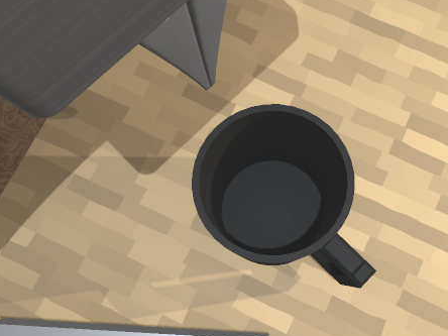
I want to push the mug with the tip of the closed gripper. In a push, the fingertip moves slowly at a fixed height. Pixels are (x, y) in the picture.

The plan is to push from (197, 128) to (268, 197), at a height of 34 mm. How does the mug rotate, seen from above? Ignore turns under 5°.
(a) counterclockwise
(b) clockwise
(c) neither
c
